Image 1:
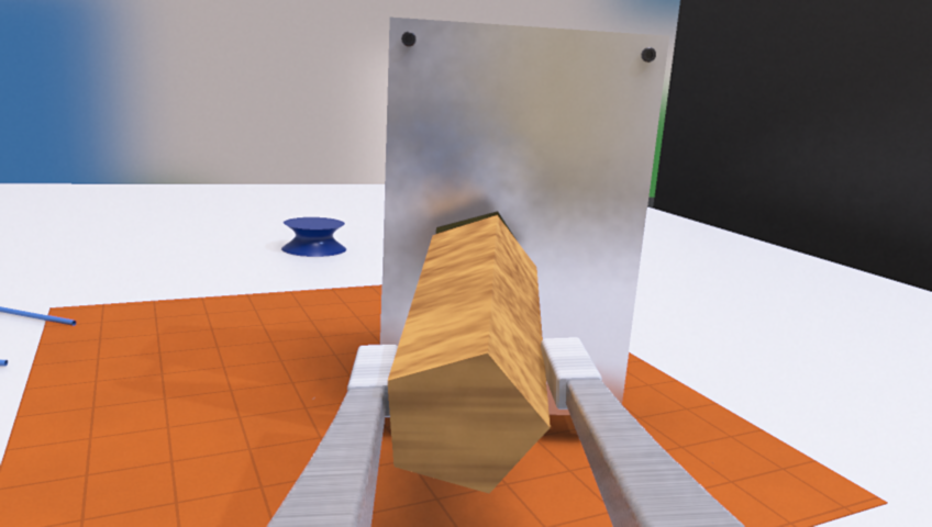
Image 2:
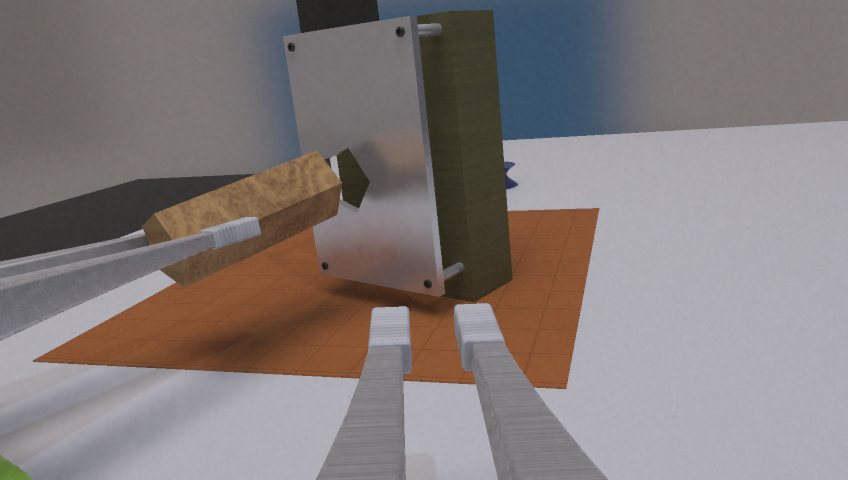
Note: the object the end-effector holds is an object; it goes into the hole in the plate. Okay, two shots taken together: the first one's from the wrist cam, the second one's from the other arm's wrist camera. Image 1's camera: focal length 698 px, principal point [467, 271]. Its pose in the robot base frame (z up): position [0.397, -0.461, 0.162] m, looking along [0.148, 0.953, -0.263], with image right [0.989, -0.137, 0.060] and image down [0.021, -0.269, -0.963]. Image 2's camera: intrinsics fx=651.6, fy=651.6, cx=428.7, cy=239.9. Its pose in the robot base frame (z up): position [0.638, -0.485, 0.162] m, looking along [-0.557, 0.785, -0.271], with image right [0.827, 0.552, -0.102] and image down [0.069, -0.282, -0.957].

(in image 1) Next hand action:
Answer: Swing the object's back end 6° right and 7° up in the image, pivoting on its tip. Roll it 5° clockwise, as seen from its back end. Shift the object 1.8 mm down in the image. Then guide it straight in.
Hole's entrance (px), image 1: [477, 260]
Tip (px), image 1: [479, 266]
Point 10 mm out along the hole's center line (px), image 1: [480, 268]
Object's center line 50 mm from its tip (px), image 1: [469, 353]
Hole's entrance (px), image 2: [345, 180]
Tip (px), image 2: [321, 183]
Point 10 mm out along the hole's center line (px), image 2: [329, 185]
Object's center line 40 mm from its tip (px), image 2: [246, 215]
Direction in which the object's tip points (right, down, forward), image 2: [0.68, -0.39, 0.62]
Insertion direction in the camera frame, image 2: [0.62, -0.27, 0.73]
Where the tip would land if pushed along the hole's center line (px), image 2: [344, 176]
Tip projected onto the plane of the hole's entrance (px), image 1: [476, 254]
